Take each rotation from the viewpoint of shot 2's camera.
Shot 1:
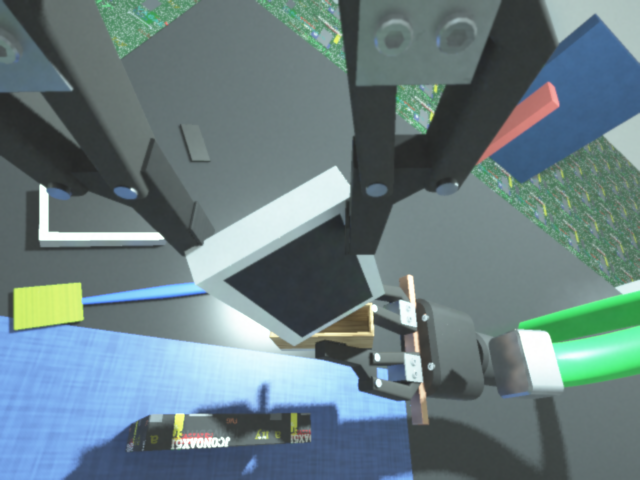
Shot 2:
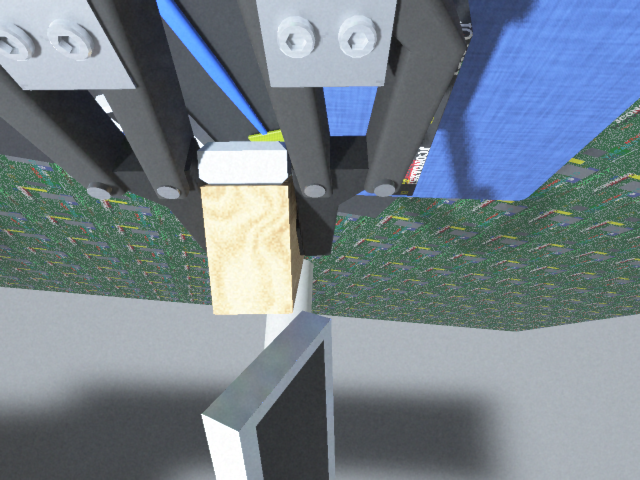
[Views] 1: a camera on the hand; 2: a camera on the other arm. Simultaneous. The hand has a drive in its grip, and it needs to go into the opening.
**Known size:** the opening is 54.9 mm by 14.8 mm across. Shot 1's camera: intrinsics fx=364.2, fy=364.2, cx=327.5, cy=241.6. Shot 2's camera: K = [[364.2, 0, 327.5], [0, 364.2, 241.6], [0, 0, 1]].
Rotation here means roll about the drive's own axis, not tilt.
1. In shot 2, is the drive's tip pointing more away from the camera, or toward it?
Toward

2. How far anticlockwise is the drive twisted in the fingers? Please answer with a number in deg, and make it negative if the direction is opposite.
-27

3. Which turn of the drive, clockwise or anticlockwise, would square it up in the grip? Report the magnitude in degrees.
27 degrees anticlockwise

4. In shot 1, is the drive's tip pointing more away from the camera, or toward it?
Away
